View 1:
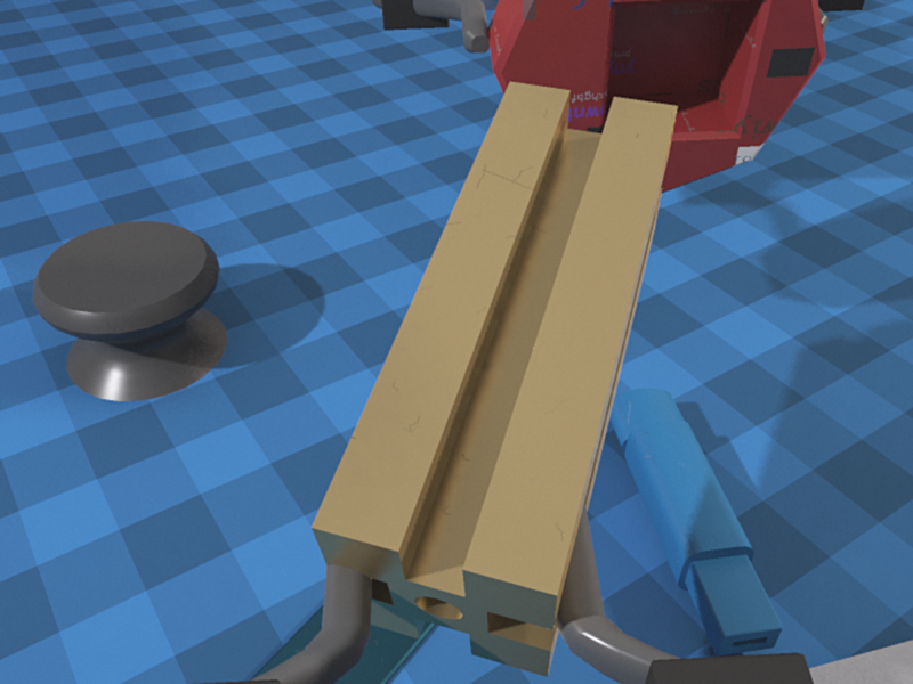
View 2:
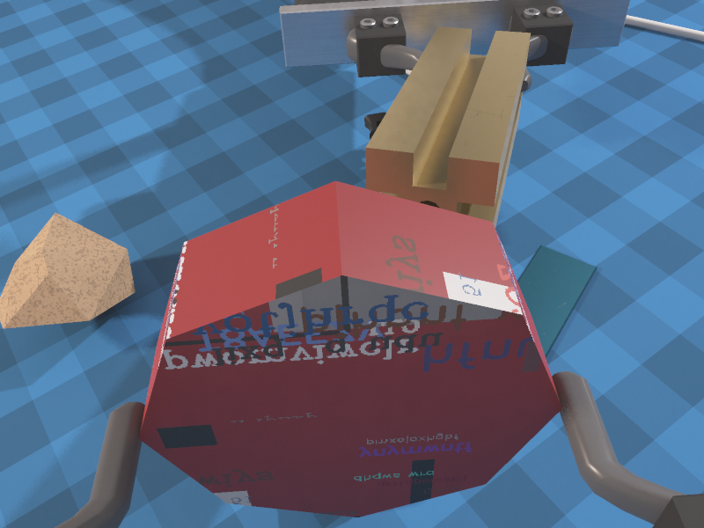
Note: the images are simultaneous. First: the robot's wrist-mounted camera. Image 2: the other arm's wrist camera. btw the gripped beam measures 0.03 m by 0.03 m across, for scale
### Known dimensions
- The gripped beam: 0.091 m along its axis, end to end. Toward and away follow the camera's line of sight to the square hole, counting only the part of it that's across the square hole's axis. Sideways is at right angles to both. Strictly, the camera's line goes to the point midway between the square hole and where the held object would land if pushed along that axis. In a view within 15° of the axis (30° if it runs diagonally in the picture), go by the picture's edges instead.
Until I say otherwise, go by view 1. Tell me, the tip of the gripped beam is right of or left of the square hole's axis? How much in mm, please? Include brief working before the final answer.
Tip at (586, 159), square hole at (679, 74)
Gap along the axis ≈ 33.7 mm
Pushed straight in, it lands at (564, 76)
Its miss has a component of 109.3 px left
Scale that way ≈ 4.75 px/mm
Offset = 109.3 / 4.75 = 23.0 mm
Final answer: Left, 23.0 mm

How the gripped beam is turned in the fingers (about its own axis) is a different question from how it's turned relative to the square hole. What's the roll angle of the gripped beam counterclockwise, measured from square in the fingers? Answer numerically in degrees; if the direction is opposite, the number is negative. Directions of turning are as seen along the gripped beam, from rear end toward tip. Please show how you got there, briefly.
Across its tip, its midline runs from (509, 147) to (665, 172)
Square in the fingers, that would run from (509, 145) to (664, 174)
So it's rolled about 1° counterclockwise
Final answer: 1

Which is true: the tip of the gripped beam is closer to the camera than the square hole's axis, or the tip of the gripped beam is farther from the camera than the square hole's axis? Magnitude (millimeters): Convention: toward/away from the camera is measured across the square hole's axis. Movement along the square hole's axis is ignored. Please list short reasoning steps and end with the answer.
View 1: tip at (586, 159), square hole at (679, 74)
View 2: tip at (427, 212), square hole at (323, 333)
Let g be the gap along the axis, d the offset away from view 1's camera, and s the offset to the right in view 1
s ≈ -23.0 mm
In view 1 it looks 5.8 mm out along the axis: 0.51 g + 0.85 d + 0.09 s = 5.8
In view 2 it looks 27.1 mm out along the axis: 0.77 g - 0.59 d + 0.23 s = 27.1
Solving: g = 33.7 mm, d = -10.9 mm
Final answer: Closer, 10.9 mm

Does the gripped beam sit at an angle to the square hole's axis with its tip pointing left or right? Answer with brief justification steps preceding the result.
Tip at (586, 159)
50 mm back along its center line: (518, 363)
If it were straight, that would be at (633, 342)
The difference has a component of 117.4 px left
At about 6.52 px/mm, that's 117.4 / 6.52 = 18.0 mm
Its rear end leans asin(18.0 / 50) = 21° that way, so its tip points right
Final answer: Right

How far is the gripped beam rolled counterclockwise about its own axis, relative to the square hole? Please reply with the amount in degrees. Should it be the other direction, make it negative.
0
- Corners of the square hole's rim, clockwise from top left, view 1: (617, 8), (764, 2), (735, 133), (603, 138)
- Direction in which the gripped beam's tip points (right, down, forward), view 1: [0.30, -0.76, 0.58]
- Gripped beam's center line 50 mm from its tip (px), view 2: (460, 124)
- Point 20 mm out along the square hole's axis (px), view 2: (321, 262)
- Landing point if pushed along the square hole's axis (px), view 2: (451, 321)

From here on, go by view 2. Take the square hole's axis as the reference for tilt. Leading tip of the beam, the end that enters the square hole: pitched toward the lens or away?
Toward the lens

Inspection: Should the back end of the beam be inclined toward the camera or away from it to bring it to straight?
The back end should be inclined 10° toward the camera.

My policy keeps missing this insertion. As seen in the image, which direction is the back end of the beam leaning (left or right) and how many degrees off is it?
Right, 19 degrees

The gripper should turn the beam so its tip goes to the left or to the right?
So the tip goes to the right.
